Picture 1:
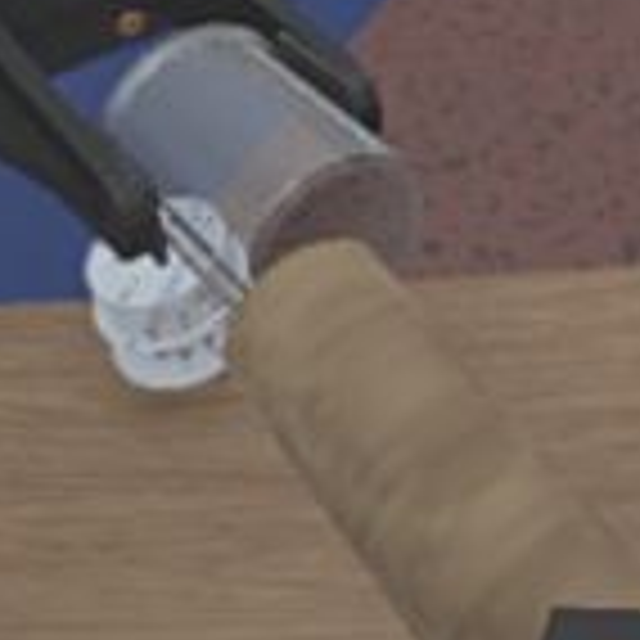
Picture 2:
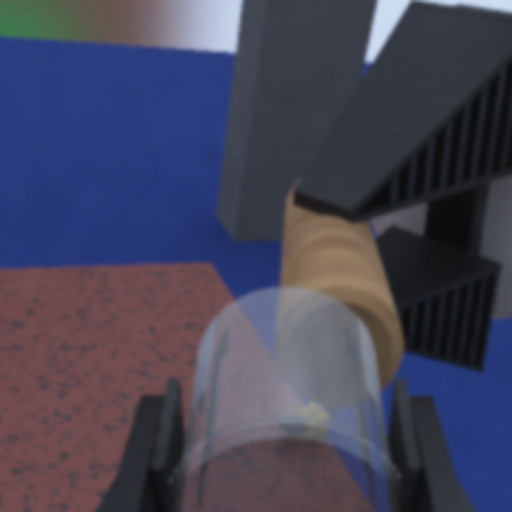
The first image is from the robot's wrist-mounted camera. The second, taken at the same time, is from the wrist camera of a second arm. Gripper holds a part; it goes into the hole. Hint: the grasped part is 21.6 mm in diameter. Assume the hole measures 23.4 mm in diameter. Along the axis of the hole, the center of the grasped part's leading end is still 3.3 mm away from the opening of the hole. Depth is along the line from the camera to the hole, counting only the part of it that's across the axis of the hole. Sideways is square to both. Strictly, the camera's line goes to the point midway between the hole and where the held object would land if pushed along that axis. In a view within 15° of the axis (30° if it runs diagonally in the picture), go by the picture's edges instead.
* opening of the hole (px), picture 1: (336, 252)
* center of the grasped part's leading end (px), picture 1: (292, 299)
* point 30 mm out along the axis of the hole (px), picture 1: (490, 393)
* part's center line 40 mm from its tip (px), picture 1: (503, 569)
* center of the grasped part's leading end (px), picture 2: (339, 353)
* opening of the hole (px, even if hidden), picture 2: (286, 364)
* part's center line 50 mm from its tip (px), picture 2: (330, 269)
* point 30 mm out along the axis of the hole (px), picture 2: (287, 277)
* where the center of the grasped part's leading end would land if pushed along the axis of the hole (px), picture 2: (340, 363)
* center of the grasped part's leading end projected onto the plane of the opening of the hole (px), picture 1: (277, 284)

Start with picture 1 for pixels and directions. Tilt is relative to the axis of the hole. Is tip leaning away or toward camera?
toward

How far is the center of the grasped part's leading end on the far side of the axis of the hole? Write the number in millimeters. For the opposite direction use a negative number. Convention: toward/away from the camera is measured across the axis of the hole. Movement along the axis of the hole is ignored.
-4

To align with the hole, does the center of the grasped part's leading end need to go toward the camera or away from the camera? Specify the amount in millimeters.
away, 4 mm

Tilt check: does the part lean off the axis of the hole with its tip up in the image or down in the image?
up

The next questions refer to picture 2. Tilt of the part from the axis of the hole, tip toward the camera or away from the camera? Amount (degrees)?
toward, 11°
